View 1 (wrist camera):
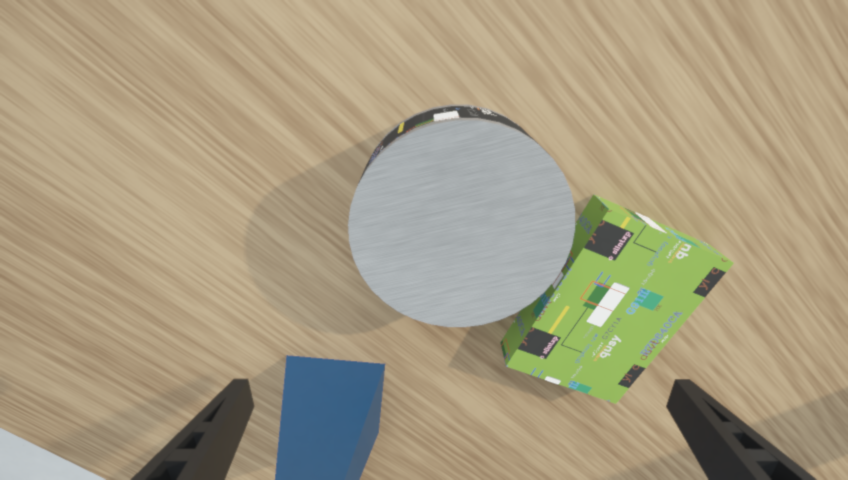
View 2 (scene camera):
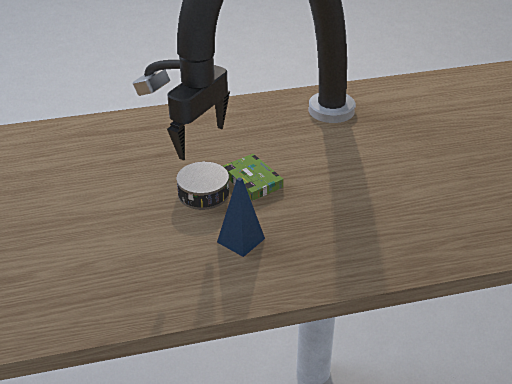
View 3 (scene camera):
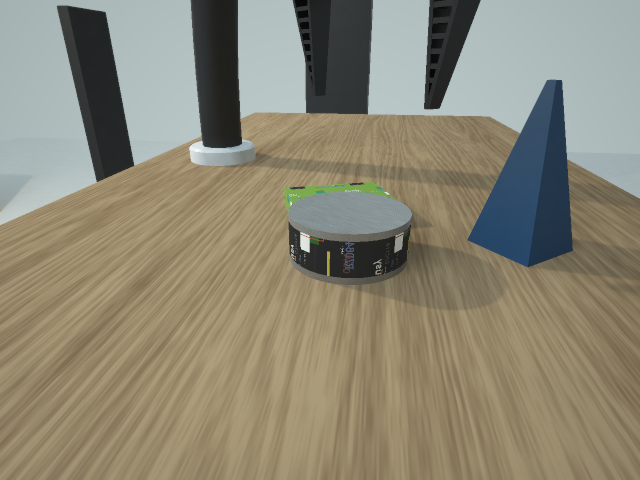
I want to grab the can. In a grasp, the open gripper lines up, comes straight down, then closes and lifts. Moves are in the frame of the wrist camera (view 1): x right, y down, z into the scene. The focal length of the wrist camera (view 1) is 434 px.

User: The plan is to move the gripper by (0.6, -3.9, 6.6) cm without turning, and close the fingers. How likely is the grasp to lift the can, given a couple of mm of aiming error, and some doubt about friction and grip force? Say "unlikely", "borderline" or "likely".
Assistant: likely

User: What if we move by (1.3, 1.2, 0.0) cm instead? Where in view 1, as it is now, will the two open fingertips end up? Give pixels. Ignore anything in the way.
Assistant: (305, 444) and (723, 444)

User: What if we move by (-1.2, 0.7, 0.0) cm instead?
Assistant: (200, 420) and (619, 420)
